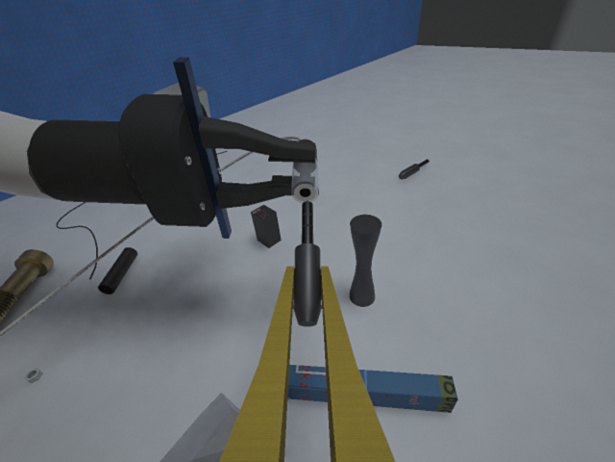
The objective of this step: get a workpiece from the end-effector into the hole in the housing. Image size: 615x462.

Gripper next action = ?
Tilt the workpiece's tail end 12 deg nearer to the camera, pivoting on its leading end. Move the workpiece 1.3 mm to the left and 0.8 mm further from the camera. Then push it straight in.
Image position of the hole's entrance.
(305,192)
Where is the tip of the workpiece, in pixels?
(307,203)
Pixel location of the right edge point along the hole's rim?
(311,192)
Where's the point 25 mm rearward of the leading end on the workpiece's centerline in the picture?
(307,241)
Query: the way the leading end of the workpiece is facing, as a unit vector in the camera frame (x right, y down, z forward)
[0.00, -0.84, 0.54]
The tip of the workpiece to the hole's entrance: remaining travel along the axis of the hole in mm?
10.9 mm
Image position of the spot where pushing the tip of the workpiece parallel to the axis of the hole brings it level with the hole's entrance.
(307,191)
